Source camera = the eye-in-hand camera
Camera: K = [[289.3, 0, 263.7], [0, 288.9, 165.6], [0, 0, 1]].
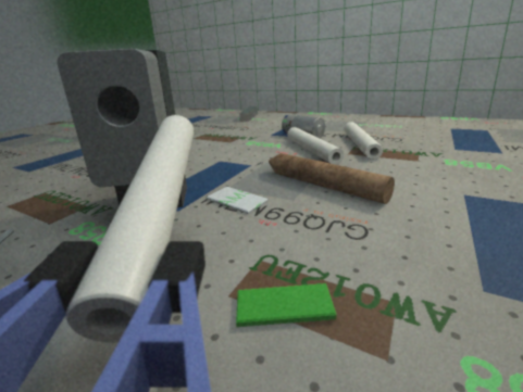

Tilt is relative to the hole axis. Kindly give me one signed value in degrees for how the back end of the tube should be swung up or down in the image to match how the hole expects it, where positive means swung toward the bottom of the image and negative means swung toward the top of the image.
-10°

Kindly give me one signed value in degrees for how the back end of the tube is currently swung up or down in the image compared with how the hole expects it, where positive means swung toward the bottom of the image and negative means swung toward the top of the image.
+10°

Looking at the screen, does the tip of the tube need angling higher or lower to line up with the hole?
Lower

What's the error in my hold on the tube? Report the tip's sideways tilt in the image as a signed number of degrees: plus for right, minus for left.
3°

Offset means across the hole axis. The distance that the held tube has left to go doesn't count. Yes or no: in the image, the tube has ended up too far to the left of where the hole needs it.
No

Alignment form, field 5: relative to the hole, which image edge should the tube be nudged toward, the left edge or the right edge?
Left edge

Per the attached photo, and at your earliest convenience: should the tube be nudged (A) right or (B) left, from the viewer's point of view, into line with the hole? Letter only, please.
B

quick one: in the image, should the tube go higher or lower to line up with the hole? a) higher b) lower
a

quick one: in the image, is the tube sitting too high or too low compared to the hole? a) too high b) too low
b

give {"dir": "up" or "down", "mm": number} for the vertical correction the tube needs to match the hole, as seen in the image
{"dir": "up", "mm": 11}
